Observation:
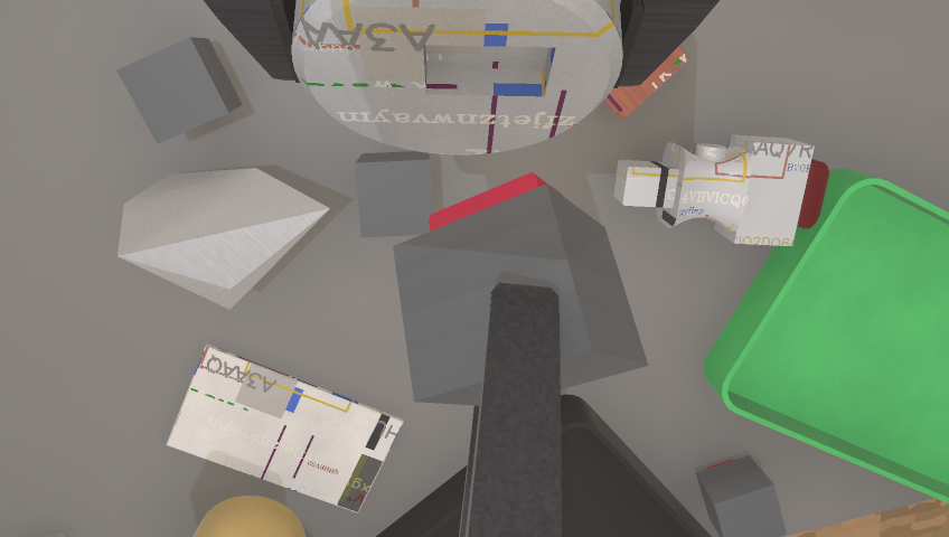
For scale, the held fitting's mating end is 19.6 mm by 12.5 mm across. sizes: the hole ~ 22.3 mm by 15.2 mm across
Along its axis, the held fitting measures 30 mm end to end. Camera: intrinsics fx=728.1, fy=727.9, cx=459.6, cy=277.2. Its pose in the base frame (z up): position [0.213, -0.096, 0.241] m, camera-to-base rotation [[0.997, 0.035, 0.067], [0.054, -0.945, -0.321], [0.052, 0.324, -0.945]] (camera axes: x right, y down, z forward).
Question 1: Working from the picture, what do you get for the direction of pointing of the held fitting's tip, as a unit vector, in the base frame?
[-0.20, 0.77, -0.60]
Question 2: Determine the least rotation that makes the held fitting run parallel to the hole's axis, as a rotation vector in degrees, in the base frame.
[1, -7, -9]
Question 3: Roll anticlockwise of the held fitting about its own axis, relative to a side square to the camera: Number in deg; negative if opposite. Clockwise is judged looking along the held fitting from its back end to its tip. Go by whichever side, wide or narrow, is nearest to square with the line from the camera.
+22
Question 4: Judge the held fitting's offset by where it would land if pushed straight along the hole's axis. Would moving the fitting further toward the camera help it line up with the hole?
No
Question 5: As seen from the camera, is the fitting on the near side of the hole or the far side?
near
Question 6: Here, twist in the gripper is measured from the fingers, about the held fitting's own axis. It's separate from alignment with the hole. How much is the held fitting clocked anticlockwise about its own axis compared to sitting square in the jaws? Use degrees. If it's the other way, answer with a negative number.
+31
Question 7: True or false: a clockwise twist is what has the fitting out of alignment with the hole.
False
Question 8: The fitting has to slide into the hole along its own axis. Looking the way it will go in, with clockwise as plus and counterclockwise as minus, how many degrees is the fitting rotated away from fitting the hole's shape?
-31°
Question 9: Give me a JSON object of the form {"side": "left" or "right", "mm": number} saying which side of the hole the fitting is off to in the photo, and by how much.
{"side": "right", "mm": 2}
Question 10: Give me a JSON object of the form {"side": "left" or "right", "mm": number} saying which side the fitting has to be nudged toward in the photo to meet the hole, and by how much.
{"side": "left", "mm": 2}
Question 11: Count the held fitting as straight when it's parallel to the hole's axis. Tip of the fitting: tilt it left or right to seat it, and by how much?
Right by 12°
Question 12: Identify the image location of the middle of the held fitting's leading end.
[496, 203]
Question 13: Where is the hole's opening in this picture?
[487, 72]
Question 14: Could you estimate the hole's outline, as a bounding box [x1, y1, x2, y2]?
[423, 45, 555, 96]
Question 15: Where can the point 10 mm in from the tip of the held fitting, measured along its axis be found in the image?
[509, 259]
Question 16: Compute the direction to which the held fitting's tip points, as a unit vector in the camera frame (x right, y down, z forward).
[-0.19, -0.93, 0.31]
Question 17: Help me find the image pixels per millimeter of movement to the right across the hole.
5.6
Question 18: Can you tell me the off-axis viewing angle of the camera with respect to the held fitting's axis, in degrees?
67 degrees
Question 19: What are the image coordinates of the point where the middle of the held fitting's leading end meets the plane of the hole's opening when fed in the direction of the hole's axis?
[495, 67]
